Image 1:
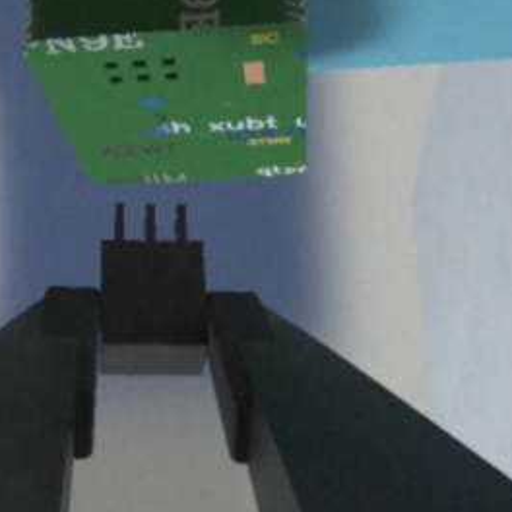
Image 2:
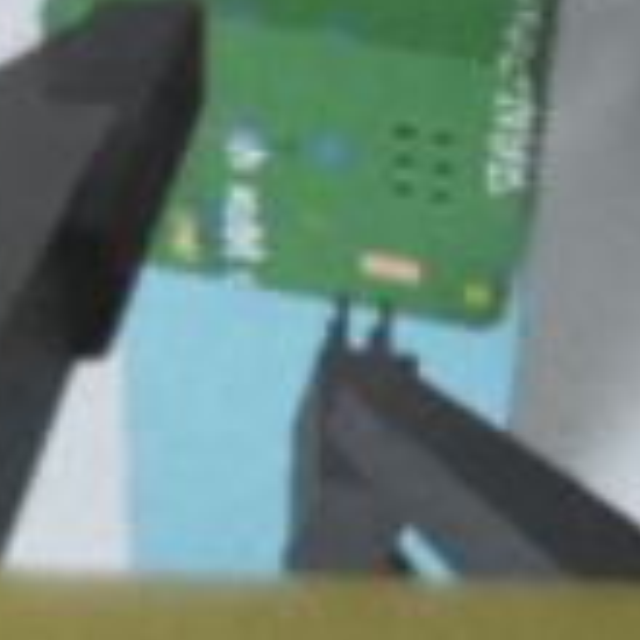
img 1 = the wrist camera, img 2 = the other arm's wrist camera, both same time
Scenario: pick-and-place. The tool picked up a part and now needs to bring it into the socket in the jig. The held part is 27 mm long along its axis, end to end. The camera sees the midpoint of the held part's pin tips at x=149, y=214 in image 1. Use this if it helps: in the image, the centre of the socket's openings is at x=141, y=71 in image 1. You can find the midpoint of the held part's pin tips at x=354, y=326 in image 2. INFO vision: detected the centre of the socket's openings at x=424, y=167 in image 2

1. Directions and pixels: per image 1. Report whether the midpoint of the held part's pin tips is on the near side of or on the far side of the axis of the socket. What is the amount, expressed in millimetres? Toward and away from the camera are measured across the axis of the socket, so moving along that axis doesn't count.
2.7 mm to the far side
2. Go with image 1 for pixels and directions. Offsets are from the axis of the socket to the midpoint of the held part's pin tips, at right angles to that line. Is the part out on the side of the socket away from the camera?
Yes
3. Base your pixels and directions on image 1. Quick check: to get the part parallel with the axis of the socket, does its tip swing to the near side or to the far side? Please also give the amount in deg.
13° to the near side
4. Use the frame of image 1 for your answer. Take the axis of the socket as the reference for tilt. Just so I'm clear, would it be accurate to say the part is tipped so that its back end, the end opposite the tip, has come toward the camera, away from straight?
Yes
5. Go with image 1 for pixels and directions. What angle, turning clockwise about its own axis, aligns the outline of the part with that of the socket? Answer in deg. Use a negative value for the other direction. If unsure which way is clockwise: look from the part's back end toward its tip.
-11
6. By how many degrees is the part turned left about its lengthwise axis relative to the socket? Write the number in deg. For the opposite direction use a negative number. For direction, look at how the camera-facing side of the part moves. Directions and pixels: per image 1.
-11
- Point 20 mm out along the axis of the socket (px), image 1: x=140, y=175
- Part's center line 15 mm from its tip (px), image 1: x=151, y=292
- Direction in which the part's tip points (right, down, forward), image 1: [0.01, -0.80, 0.59]
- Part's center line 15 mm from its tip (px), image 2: x=352, y=437
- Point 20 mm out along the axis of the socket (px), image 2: x=390, y=285
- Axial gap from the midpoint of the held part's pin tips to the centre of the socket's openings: 26.1 mm
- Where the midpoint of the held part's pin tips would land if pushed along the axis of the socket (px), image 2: x=400, y=170
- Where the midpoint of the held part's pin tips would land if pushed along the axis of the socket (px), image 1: x=151, y=79
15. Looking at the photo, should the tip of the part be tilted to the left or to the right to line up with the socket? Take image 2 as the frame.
To the right.
